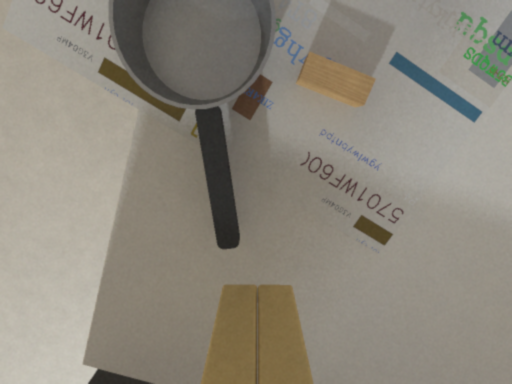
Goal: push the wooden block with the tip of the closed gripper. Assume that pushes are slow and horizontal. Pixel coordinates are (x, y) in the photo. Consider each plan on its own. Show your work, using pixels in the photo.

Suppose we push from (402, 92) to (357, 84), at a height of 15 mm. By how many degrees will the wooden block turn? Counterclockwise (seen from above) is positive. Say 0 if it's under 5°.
Center of mass: (333, 81)
The line of the push goes through the center of mass.
That leaves almost no lever to turn it.
Answer: 0

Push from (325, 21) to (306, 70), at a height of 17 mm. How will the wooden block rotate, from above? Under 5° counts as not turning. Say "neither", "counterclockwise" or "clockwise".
Center of mass: (333, 81)
Looking along the push, its line passes 28 mm right of the center of mass.
Pushing on the right turns it counterclockwise.
Answer: counterclockwise

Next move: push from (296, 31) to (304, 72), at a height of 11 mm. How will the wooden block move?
Center of mass: (333, 81)
Looking along the push, its line passes 25 mm right of the center of mass.
Pushing on the right turns it counterclockwise.
Answer: It slides, and turns counterclockwise by about 20° (seen from above).
